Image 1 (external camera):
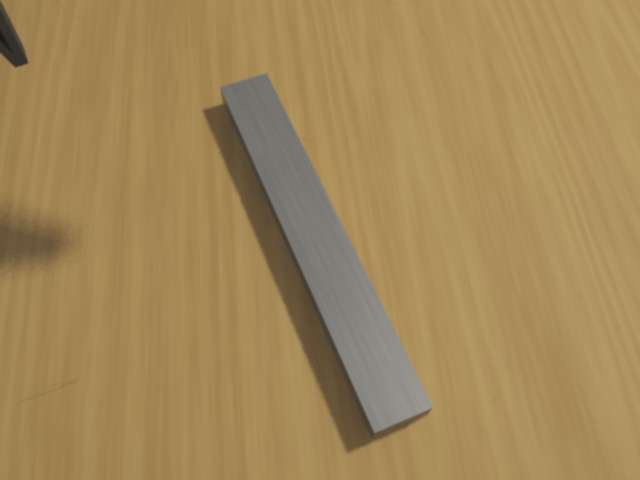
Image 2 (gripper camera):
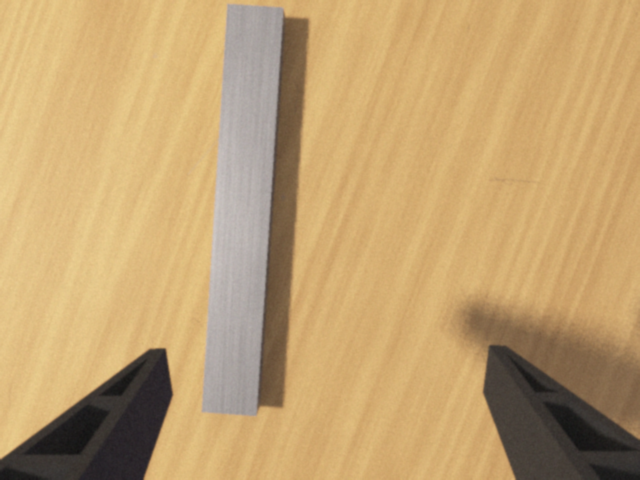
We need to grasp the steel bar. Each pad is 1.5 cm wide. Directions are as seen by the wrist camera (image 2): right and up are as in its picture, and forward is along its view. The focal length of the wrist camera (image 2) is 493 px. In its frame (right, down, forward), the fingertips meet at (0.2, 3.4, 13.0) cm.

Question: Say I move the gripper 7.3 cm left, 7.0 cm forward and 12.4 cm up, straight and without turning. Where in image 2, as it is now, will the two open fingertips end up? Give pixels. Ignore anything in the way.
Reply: (41, 19) and (245, 15)

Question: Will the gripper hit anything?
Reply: No
